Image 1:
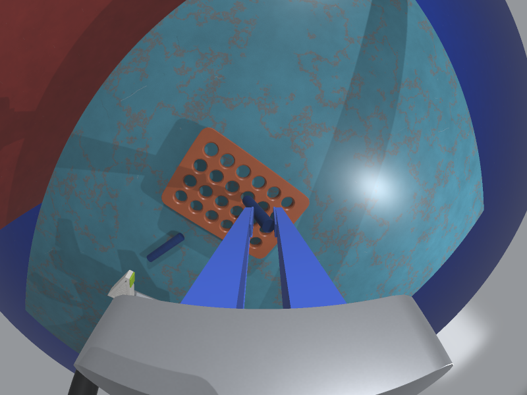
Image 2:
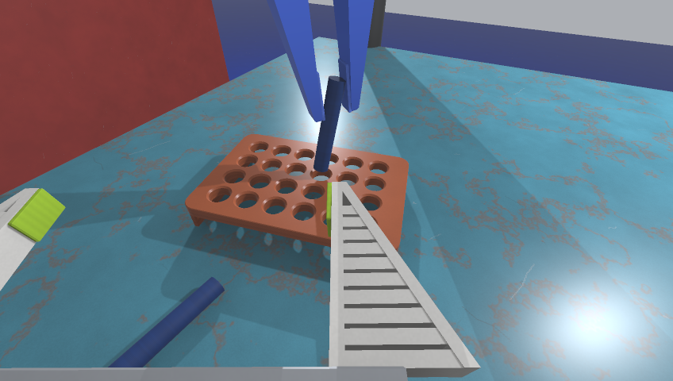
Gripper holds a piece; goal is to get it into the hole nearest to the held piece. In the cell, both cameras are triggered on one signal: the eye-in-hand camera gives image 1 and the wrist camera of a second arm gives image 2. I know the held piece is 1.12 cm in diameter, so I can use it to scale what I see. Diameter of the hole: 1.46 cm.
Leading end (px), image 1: [247, 200]
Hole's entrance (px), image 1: [247, 198]
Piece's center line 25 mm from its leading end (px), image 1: [254, 208]
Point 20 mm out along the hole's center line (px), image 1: [248, 205]
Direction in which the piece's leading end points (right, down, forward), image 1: [-0.32, -0.30, 0.90]
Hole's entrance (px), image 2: [321, 173]
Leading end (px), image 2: [320, 168]
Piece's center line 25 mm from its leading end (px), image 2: [326, 137]
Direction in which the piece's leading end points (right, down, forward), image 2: [-0.19, 0.80, 0.57]
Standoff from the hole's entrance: 6 mm
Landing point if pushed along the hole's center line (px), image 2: [320, 174]
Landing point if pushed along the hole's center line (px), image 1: [247, 198]
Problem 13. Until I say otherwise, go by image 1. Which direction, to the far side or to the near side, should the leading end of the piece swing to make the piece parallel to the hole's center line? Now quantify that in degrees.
0 degrees
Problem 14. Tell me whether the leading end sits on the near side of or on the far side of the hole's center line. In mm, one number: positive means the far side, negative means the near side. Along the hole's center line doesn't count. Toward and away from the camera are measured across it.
0
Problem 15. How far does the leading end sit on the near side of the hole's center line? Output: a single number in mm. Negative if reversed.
0
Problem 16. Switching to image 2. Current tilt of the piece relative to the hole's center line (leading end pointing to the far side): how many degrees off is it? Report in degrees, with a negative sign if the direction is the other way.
-5
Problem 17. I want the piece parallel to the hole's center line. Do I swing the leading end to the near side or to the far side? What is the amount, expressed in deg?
Far side, 5 degrees
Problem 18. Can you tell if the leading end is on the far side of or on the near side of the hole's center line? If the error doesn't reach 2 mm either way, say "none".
none
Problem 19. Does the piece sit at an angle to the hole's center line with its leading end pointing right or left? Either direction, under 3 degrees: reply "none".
Left
